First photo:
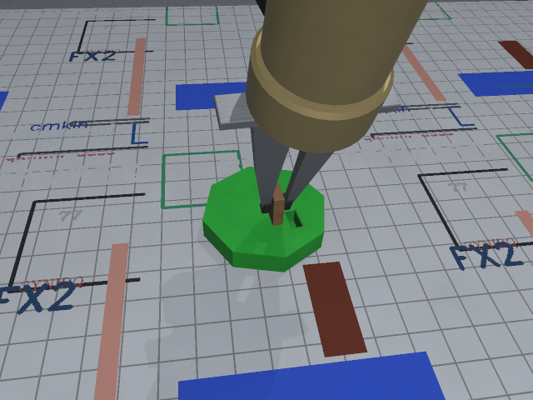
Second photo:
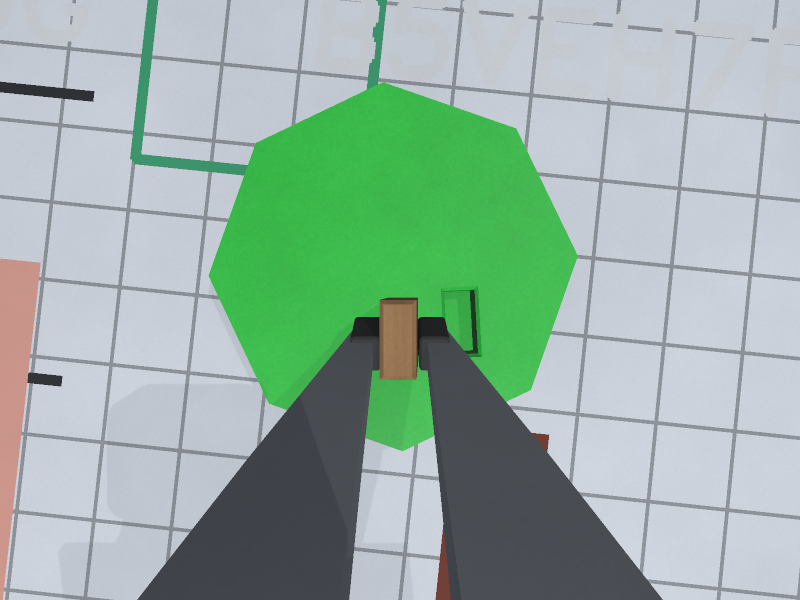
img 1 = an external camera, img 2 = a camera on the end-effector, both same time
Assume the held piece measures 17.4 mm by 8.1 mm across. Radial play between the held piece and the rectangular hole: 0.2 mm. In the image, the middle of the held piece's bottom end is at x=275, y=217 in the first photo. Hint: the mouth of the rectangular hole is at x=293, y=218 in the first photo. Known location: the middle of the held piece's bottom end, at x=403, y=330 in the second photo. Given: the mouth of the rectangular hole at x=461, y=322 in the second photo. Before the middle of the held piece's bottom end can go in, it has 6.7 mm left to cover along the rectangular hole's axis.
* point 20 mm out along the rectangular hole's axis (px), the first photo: x=295, y=200
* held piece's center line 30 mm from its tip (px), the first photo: x=276, y=191
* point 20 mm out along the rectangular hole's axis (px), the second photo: x=469, y=324
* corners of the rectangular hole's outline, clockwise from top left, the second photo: x=444, y=290, x=474, y=289, x=478, y=353, x=447, y=355
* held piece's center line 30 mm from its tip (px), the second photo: x=397, y=340
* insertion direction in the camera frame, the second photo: [0.01, 0.01, 1.00]
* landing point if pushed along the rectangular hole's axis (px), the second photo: x=403, y=329
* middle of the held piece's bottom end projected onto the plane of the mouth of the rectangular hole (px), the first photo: x=274, y=223

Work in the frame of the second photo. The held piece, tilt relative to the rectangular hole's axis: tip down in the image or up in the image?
up

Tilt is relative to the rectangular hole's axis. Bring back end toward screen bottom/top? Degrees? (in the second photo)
Toward screen top, 2.0°

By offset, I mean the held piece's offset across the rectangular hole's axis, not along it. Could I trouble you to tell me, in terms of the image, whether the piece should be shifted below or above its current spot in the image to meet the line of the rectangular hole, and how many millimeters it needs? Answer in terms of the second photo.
Above, 2 mm

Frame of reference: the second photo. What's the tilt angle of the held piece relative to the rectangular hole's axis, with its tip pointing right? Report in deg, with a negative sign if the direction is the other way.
+1.9

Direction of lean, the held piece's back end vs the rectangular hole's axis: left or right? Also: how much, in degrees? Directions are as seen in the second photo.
left, 1.9°

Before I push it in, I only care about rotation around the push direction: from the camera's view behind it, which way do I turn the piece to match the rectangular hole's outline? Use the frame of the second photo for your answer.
Counterclockwise

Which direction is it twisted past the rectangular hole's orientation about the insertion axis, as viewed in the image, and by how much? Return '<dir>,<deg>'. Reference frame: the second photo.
clockwise,3.1
